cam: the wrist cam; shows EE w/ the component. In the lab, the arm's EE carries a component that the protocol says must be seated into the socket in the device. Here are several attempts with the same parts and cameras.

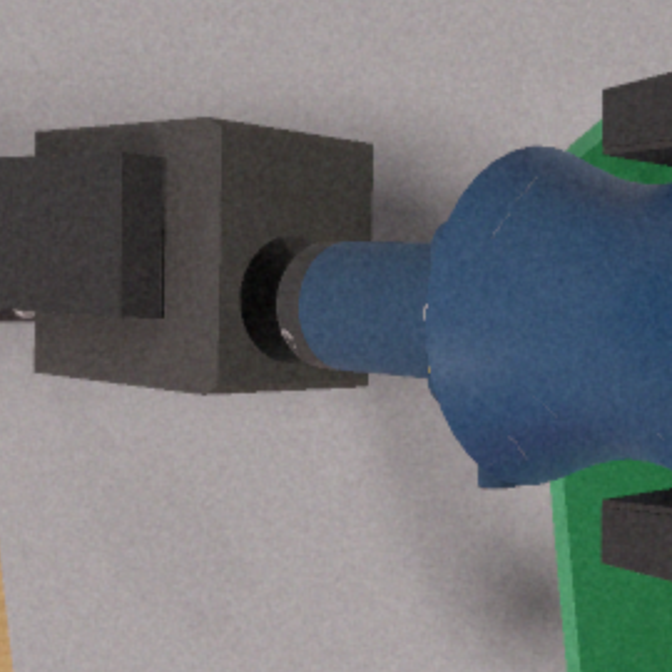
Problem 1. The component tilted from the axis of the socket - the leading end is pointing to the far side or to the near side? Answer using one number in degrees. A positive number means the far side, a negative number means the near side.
0

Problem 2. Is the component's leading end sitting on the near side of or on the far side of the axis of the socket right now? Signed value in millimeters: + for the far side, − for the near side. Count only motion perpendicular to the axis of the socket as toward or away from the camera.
-3.7
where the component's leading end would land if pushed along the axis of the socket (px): (267, 301)

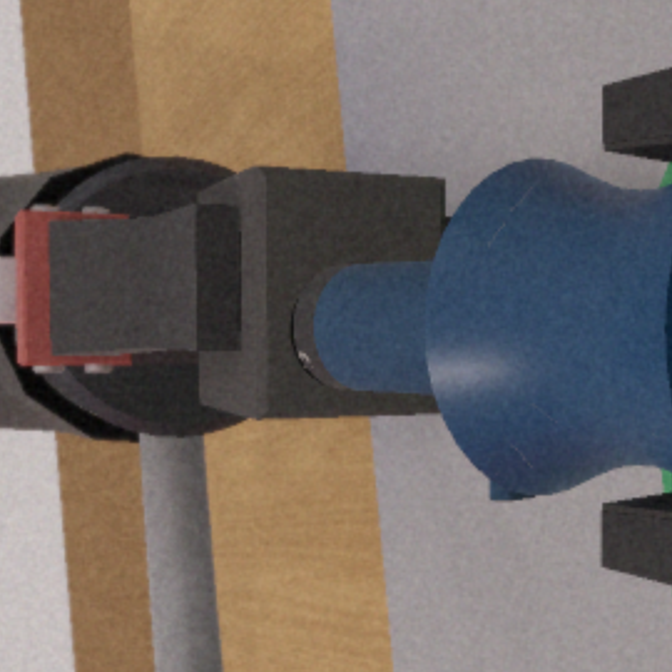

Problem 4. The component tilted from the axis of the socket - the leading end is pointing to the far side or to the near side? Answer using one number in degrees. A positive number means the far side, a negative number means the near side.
-21

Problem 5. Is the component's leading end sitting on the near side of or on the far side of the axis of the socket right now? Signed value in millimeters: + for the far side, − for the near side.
-5.3
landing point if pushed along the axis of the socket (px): (309, 327)

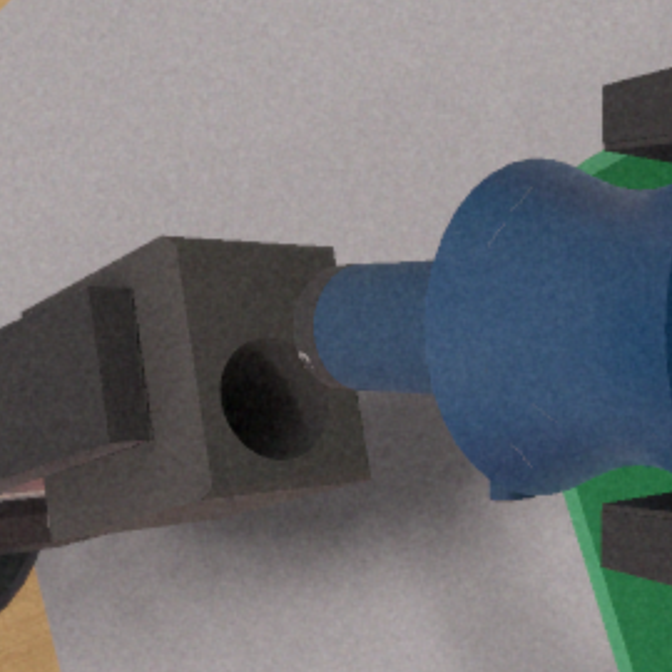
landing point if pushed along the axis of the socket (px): (269, 355)

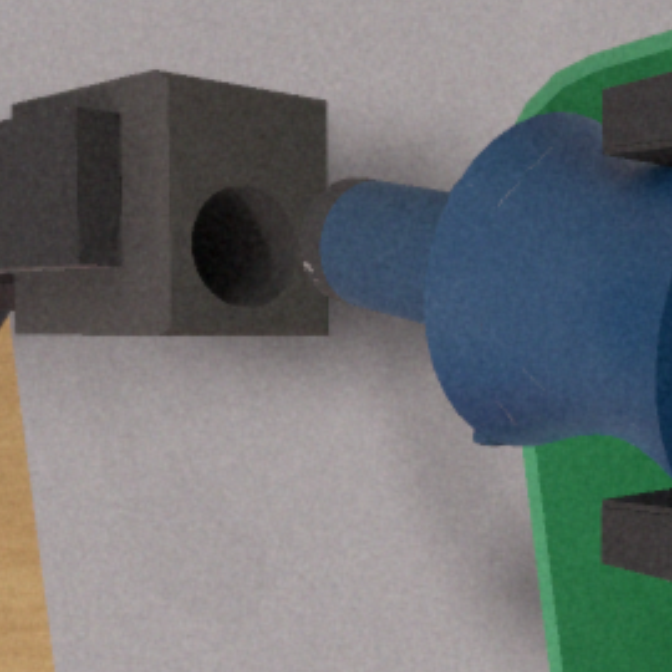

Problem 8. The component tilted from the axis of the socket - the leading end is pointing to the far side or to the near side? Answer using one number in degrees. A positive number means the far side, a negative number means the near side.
2

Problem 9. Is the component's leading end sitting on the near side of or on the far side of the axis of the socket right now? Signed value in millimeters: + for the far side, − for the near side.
0.1
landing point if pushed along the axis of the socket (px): (246, 246)

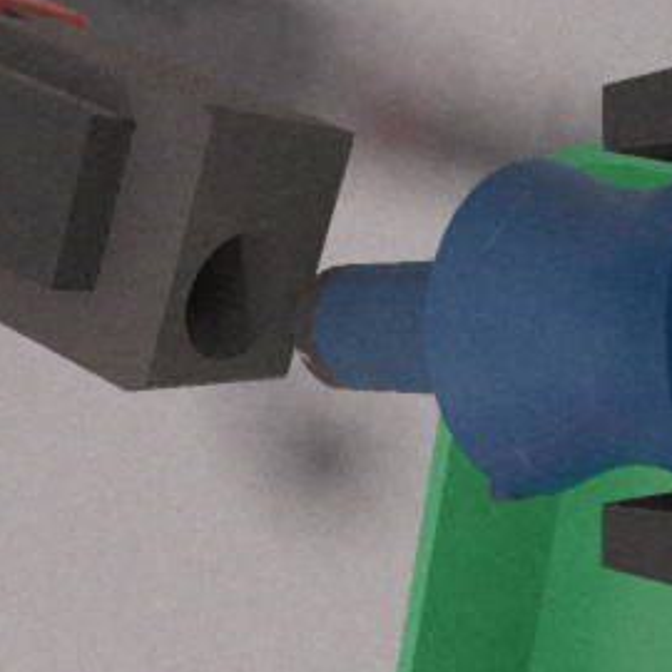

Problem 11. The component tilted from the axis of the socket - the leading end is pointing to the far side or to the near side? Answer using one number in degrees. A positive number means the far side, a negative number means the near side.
21

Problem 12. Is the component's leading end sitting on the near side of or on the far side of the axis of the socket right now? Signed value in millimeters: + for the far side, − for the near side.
8.0
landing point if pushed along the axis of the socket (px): (286, 300)

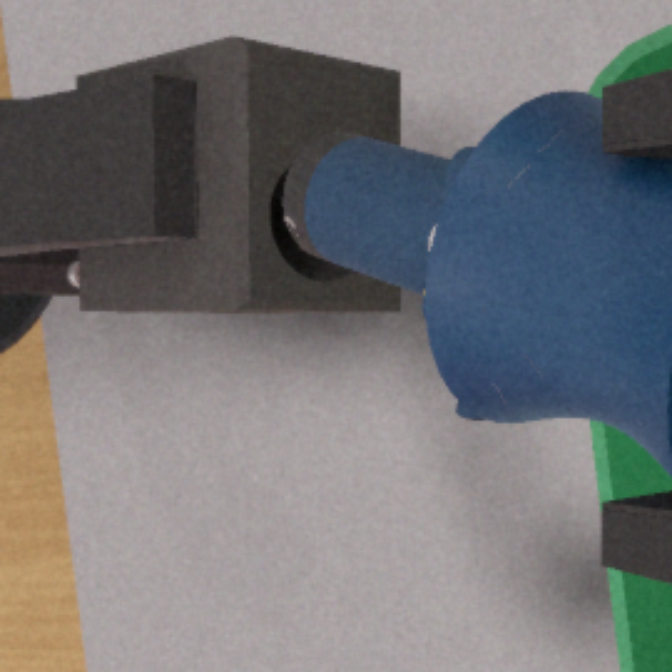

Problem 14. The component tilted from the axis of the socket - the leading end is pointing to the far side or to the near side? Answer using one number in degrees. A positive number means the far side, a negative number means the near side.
-1

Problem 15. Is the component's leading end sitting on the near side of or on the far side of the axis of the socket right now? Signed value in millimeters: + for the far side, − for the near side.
-6.9
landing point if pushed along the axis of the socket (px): (272, 201)

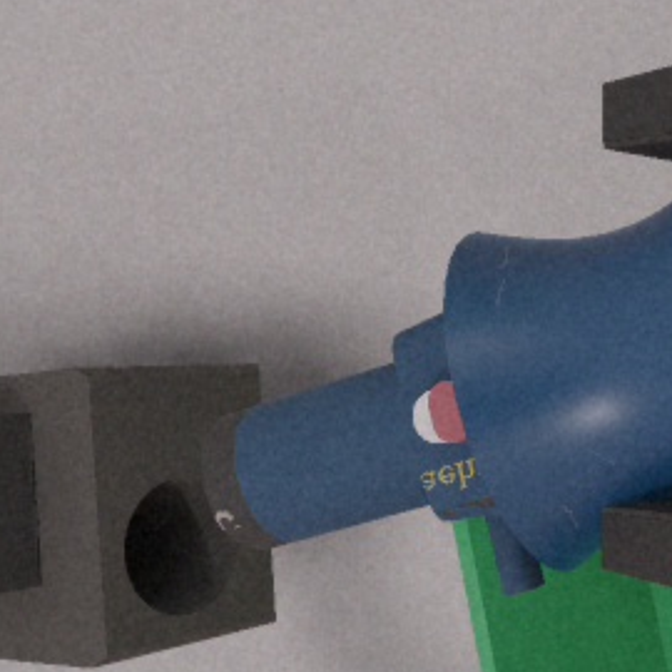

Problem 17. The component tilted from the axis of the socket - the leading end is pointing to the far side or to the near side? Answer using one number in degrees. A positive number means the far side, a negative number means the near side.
-14

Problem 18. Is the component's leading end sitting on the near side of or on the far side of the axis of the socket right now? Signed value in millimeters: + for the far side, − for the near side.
-4.8
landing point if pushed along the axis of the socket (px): (149, 485)

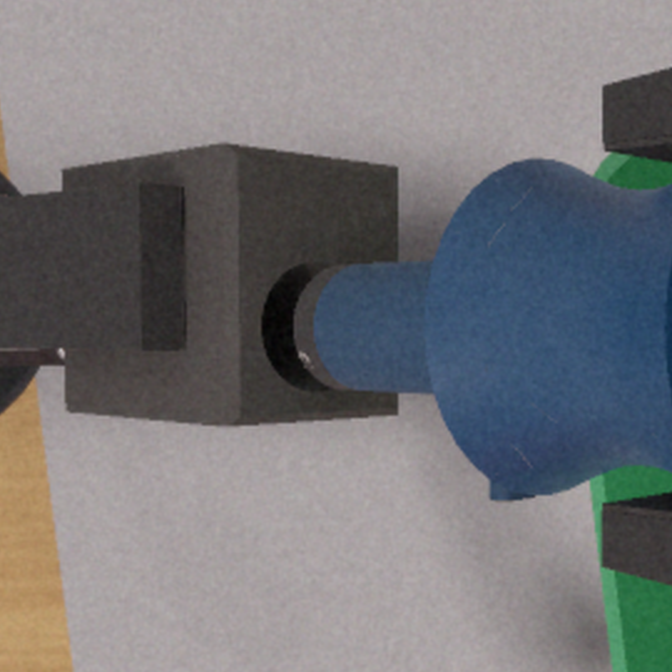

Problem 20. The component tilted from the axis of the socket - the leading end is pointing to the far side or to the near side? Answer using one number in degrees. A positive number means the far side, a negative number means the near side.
0

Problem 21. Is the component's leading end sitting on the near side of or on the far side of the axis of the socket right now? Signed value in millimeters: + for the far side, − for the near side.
0.0
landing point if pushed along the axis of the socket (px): (316, 327)
